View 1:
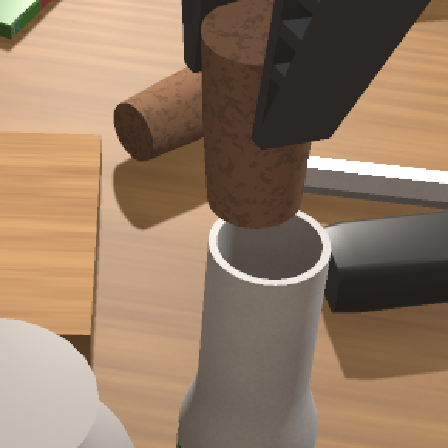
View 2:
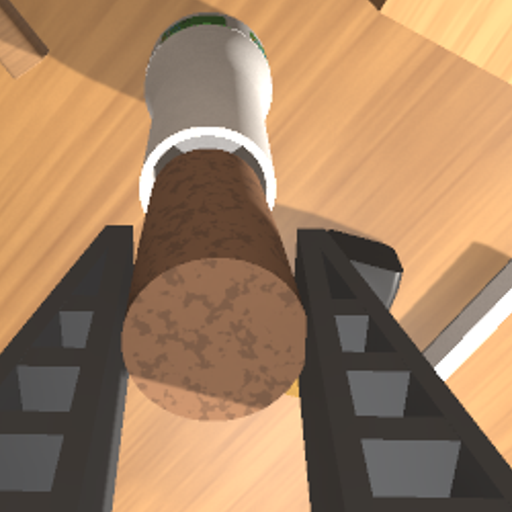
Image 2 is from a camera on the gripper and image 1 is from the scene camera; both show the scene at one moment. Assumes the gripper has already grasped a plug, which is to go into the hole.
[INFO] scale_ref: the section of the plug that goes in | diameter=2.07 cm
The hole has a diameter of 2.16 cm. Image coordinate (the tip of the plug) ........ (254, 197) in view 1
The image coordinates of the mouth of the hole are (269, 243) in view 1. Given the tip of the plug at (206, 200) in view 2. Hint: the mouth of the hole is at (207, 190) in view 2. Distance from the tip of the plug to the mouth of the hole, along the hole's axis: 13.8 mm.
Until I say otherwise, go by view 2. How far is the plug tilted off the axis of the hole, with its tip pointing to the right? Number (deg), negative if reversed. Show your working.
Tip at (206, 200)
30 mm back along its center line: (213, 305)
If it were straight, that would be at (205, 311)
The difference has a component of 7.6 px to the right
At about 7.95 px/mm, that's 7.6 / 7.95 = 1.0 mm
Its tail end leans asin(1.0 / 30) = 2° that way, so its tip points to the left
Final answer: -2
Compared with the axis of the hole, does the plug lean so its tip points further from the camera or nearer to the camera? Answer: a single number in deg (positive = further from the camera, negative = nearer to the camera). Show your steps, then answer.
If it were straight, the plug would be seen about 27° from end-on
It's seen about 26° from end-on
Its tail end leans 27 - 26 = 1° nearer to the camera, so its tip points further from the camera
Final answer: 1
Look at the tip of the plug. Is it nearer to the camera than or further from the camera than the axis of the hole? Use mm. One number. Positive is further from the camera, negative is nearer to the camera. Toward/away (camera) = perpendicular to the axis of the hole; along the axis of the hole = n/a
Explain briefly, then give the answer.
View 2: tip at (206, 200), hole at (207, 190)
View 1: tip at (254, 197), hole at (269, 243)
Let g be the gap along the axis, d the offset away from view 2's camera, and s the offset to the right in view 2
s ≈ -0.2 mm
In view 2 it looks 1.7 mm out along the axis: 0.45 g + 0.89 d = 1.7
In view 1 it looks 8.4 mm out along the axis: 0.75 g + 0.38 d + 0.54 s = 8.4
Solving: g = 13.9 mm, d = -5.1 mm
Final answer: -5.1
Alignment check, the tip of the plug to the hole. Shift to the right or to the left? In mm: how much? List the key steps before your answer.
Tip at (206, 200), hole at (207, 190)
Gap along the axis ≈ 13.8 mm
Pushed straight in, it lands at (207, 164)
Its miss has a component of 0.9 px to the left
Scale that way ≈ 5.52 px/mm
Offset = 0.9 / 5.52 = 0.2 mm
Final answer: 0.2 mm right
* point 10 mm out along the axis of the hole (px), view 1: (274, 205)
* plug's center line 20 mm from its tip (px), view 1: (258, 113)
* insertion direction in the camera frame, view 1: [-0.03, 0.69, 0.72]
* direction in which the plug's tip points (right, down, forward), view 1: [0.01, 0.70, 0.71]
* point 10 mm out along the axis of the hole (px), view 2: (207, 216)
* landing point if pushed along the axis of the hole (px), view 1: (248, 250)
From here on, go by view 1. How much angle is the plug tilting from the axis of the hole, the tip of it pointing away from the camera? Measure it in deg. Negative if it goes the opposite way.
0
